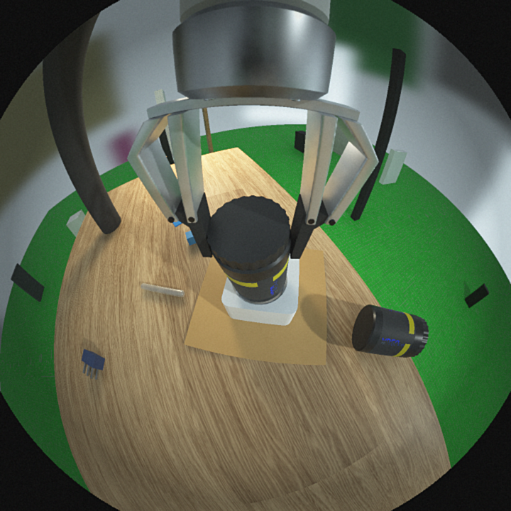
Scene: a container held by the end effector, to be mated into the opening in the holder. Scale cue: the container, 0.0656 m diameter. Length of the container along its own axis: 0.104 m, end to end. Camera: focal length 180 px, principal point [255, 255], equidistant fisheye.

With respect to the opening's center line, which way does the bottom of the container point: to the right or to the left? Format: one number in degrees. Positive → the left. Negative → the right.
-4
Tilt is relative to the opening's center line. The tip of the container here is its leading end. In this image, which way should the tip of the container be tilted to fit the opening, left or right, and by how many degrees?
Left, 4 degrees
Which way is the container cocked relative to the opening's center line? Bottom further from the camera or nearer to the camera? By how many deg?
Further, 9°
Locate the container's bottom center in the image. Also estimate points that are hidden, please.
[259, 276]
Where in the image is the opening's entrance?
[259, 278]
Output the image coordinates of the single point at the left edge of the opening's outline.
[233, 279]
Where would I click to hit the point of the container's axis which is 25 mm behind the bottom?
[257, 268]
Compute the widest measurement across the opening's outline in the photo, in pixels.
53 px
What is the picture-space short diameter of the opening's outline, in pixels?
46 px
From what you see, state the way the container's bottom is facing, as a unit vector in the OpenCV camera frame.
[0.10, 0.47, 0.88]
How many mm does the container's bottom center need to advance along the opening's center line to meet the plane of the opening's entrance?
Hard to tell at this size: about 0 to 23 mm. A closer look would help.
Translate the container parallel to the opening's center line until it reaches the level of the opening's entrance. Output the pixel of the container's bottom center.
[259, 278]
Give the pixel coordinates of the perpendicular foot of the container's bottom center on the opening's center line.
[259, 276]
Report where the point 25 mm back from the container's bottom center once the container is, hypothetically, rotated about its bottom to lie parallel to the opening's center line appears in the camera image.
[259, 265]
